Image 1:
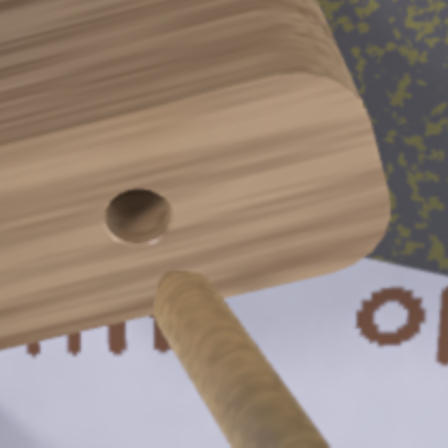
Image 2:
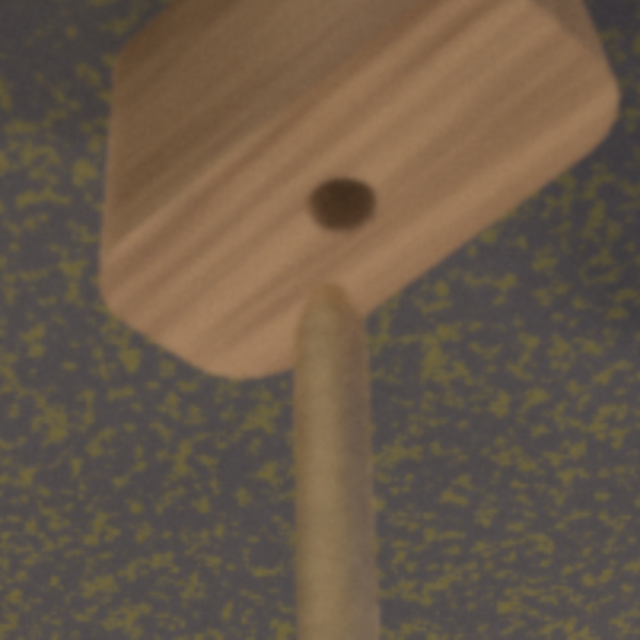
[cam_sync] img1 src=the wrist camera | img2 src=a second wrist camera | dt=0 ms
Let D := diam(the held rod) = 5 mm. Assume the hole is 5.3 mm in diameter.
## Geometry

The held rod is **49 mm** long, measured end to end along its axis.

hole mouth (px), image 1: [138, 218]
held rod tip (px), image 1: [172, 284]
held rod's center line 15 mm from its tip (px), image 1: [251, 404]
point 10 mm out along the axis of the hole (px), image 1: [152, 315]
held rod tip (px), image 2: [329, 289]
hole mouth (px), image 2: [341, 206]
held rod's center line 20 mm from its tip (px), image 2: [337, 601]
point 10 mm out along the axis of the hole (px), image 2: [355, 310]
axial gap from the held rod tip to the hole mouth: 7.2 mm
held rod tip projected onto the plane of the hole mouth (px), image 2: [320, 216]
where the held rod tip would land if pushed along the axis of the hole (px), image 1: [160, 217]
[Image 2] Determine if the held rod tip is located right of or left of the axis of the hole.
left
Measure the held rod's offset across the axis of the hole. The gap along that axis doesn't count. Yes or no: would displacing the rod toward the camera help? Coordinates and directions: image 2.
Yes
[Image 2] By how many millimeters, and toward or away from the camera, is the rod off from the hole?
0.8 mm away from the camera.
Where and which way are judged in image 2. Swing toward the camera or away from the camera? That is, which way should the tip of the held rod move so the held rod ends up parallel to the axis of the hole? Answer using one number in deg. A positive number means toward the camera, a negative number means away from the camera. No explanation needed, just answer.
-18.8
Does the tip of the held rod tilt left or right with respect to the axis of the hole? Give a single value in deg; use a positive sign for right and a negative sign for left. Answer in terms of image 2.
5.0
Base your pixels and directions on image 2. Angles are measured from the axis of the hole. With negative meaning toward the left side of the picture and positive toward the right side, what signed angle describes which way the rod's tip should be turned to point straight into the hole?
-5.0°
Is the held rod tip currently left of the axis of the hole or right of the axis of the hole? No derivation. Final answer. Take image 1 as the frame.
right
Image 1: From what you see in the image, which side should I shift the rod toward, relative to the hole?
The left
